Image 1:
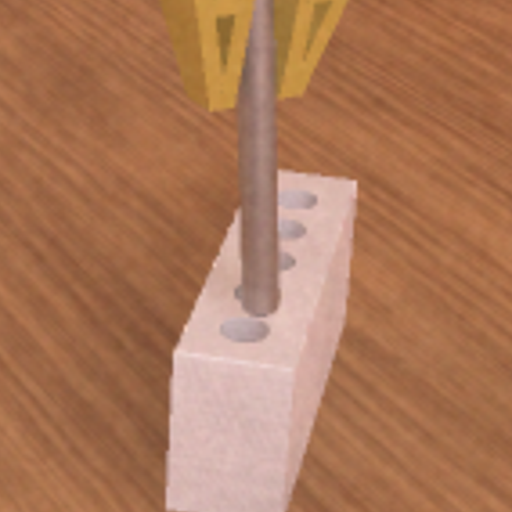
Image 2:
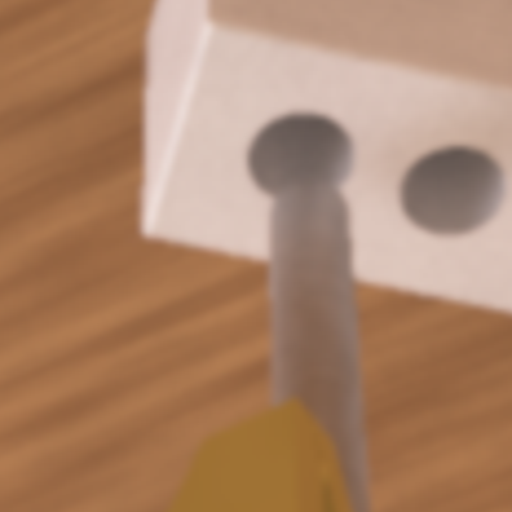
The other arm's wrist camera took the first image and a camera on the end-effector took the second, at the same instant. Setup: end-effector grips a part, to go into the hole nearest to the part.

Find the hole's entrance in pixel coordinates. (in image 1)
[244, 329]

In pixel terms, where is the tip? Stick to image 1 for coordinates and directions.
[260, 309]

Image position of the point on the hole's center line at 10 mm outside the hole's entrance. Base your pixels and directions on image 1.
[248, 275]

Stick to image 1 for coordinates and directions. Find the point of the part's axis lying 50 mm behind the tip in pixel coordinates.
[254, 24]

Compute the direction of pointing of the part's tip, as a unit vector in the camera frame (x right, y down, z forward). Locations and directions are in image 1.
[0.07, 0.89, 0.45]

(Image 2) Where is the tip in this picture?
[309, 211]

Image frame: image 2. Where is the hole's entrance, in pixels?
[301, 159]

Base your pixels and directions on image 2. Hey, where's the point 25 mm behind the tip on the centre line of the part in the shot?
[317, 401]

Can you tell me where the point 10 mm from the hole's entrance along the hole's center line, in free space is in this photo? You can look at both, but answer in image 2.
[306, 235]

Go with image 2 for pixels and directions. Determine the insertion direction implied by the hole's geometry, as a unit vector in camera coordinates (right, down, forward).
[0.02, -0.69, 0.73]

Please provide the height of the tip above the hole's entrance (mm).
3.5 mm

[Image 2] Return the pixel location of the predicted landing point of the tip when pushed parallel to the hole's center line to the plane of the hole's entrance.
[307, 185]

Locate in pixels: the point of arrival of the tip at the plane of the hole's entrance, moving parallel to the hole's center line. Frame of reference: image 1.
[259, 327]

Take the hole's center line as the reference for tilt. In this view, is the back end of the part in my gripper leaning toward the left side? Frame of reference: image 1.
Yes

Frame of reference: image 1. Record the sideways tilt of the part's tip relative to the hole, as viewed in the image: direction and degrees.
Right, 4°

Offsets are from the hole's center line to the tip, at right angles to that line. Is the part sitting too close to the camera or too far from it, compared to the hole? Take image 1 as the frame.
Too far

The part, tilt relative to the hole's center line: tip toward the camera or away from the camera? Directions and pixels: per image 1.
Away

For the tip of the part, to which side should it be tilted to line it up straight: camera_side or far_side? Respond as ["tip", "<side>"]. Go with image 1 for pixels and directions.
["tip", "camera_side"]

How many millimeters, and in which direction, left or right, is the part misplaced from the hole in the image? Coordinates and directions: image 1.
2.4 mm, right

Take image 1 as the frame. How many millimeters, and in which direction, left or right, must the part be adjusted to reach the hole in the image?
2.4 mm, left
